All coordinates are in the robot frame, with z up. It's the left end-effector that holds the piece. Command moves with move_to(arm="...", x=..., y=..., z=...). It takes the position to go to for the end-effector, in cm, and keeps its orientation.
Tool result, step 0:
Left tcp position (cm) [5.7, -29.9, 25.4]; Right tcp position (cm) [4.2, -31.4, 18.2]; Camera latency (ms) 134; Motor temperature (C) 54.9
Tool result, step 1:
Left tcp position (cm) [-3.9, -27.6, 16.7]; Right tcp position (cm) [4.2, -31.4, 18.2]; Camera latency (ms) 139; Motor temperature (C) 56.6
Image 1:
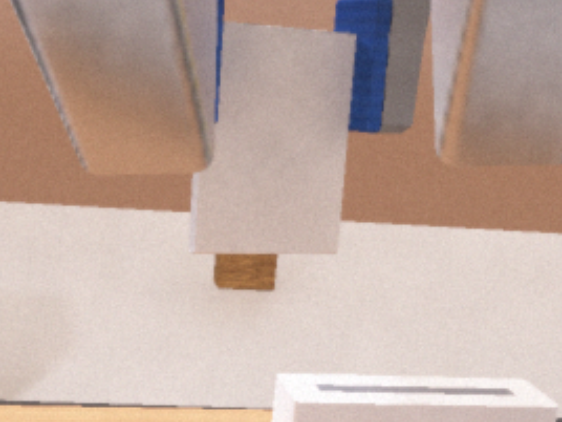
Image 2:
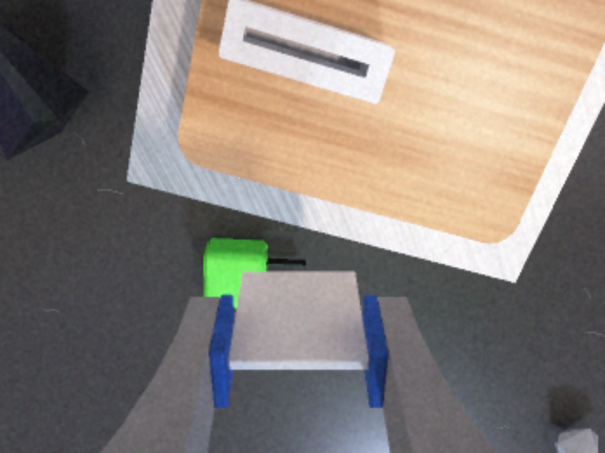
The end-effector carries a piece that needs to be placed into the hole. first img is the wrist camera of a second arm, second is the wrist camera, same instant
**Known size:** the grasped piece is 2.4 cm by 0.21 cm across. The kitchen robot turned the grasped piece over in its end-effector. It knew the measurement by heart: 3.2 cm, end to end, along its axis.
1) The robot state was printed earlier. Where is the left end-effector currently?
[-3.9, -27.6, 16.7]
